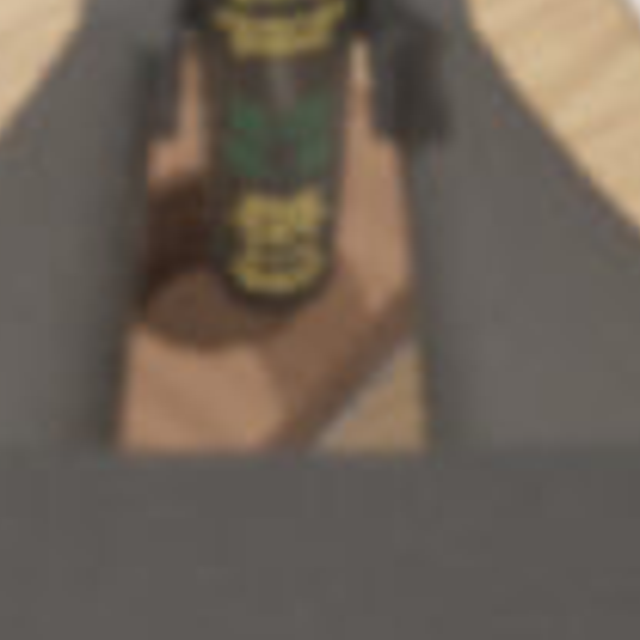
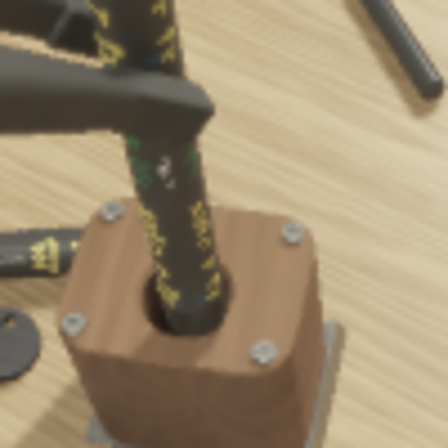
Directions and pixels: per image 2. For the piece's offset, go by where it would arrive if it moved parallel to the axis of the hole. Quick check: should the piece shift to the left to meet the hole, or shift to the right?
It should shift to the left.
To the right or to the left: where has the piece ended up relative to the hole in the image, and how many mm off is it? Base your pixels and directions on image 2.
To the right, 1.6 mm
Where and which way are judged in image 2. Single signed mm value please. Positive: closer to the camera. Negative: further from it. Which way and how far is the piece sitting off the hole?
6.5
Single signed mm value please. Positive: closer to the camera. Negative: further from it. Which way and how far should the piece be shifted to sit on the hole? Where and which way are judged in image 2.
-6.5
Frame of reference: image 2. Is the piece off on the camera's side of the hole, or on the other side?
the camera's side
